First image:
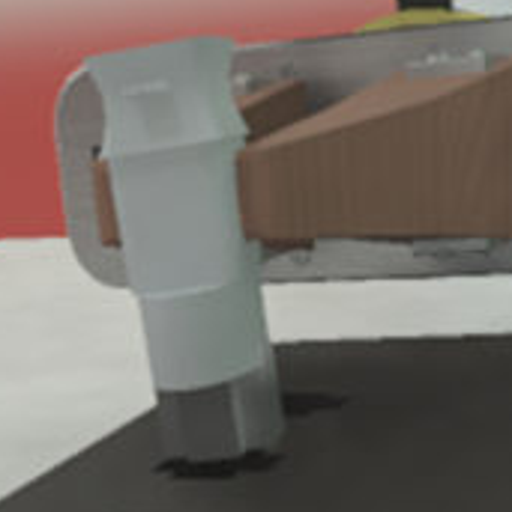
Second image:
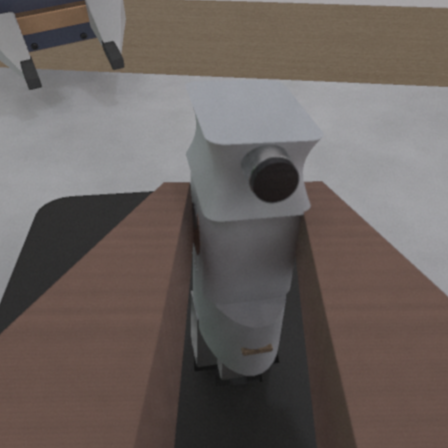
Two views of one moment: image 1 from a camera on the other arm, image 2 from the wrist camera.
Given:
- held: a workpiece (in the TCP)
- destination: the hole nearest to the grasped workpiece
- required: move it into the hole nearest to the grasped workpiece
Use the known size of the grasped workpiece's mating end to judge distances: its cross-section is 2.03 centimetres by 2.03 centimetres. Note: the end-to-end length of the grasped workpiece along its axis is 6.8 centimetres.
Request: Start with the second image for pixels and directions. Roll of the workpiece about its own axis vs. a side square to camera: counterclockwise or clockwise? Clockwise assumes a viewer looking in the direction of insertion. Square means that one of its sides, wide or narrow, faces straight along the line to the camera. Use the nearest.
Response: counterclockwise
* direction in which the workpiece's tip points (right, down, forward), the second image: [-0.08, 0.81, 0.58]
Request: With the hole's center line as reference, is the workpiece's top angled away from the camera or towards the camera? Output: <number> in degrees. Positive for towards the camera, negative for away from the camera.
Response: 0
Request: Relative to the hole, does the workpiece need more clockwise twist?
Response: Yes.
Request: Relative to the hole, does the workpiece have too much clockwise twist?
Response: No.
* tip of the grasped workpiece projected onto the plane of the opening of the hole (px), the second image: (231, 353)
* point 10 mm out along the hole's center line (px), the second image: (234, 324)
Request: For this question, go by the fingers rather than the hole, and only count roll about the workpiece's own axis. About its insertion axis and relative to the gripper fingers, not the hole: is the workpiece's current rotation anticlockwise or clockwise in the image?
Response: anticlockwise
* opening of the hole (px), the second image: (235, 349)
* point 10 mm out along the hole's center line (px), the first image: (214, 408)
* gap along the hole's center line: 3 mm
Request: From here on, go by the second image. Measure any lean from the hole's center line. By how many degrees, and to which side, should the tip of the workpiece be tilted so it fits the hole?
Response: 4° to the right
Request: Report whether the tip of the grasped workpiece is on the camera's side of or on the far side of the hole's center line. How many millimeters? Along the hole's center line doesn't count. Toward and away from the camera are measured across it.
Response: camera's side, 2 mm
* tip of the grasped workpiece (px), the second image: (231, 347)
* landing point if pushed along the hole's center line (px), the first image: (227, 460)
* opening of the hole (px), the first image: (219, 462)
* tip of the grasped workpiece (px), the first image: (226, 446)
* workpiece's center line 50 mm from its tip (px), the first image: (179, 160)
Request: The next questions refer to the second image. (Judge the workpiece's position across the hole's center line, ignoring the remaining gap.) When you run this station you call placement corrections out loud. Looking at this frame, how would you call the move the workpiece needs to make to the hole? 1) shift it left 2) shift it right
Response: 2
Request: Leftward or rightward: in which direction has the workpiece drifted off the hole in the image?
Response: Leftward
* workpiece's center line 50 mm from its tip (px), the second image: (243, 188)
